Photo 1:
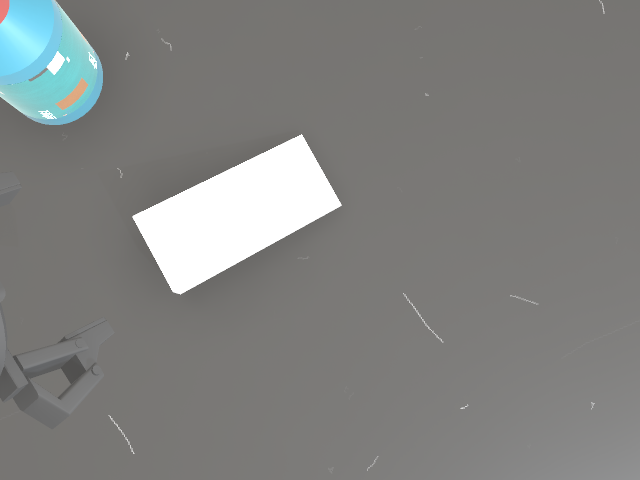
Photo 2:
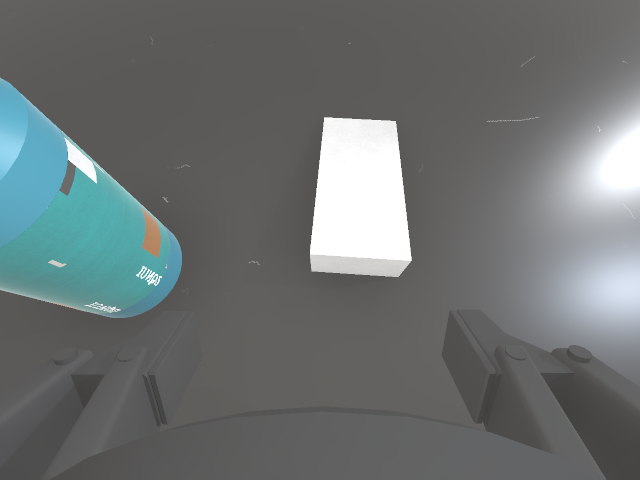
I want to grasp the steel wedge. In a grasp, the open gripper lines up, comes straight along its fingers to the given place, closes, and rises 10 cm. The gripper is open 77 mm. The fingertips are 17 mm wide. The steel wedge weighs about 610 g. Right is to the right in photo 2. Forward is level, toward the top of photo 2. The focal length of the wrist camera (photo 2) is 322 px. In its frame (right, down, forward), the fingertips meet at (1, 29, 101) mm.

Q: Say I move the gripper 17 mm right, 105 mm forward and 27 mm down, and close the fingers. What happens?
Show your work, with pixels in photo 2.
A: Open fingertips: (280, 128) and (430, 127)
Their height above the table: 39 mm
Way in: clear.
Between the pads: nothing. They close 21 mm to the side of it.
Answer: The fingers miss it, and close on air.

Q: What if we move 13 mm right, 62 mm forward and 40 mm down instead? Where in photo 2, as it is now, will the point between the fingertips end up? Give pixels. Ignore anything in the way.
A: (348, 214)

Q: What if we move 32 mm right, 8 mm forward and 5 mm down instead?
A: (417, 310)
